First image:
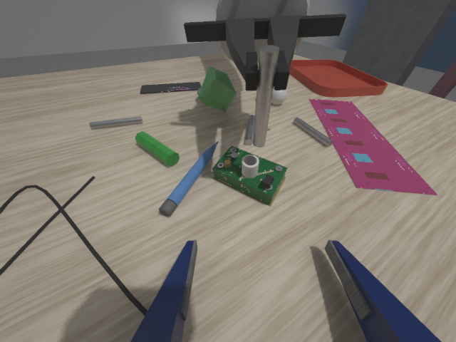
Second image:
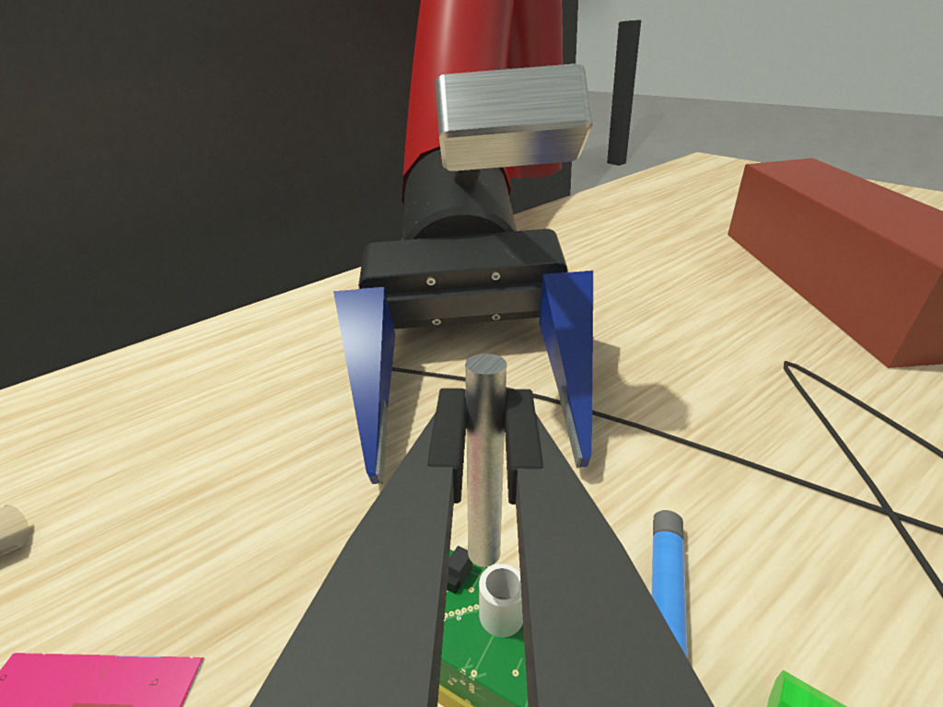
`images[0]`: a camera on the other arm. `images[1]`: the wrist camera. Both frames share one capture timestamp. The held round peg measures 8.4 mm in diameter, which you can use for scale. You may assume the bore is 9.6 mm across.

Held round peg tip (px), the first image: [259, 143]
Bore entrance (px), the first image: [250, 160]
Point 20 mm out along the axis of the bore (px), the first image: [251, 140]
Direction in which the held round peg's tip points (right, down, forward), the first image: [0.06, 0.60, 0.80]
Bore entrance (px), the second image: [502, 583]
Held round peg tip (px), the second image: [484, 552]
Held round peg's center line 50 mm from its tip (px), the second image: [485, 389]
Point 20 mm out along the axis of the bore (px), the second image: [504, 533]
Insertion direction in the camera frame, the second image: [0.01, 0.88, 0.47]
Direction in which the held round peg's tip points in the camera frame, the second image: [0.01, 0.88, 0.47]
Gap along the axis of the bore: 15.7 mm
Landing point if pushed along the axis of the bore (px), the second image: [483, 591]
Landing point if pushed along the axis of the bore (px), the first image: [257, 158]

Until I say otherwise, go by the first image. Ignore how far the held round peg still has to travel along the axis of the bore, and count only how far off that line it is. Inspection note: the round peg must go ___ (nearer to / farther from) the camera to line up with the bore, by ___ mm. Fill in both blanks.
Nearer to, 2.9 mm

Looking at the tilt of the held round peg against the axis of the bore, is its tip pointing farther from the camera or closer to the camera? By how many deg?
0°

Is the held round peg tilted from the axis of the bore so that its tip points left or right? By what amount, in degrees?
0°

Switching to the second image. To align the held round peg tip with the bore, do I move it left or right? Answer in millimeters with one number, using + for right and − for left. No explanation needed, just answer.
5.1

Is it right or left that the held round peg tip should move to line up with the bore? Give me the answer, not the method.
Right
